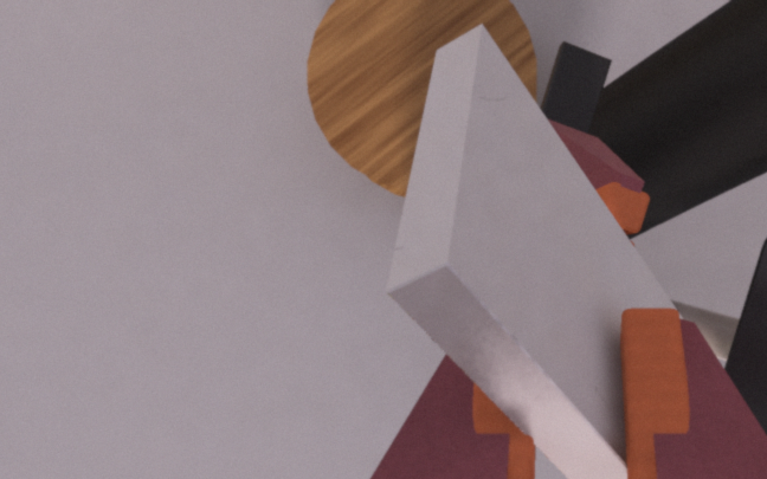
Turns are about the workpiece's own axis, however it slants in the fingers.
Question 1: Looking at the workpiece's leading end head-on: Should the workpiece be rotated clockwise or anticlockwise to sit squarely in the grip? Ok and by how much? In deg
Anticlockwise, 30°
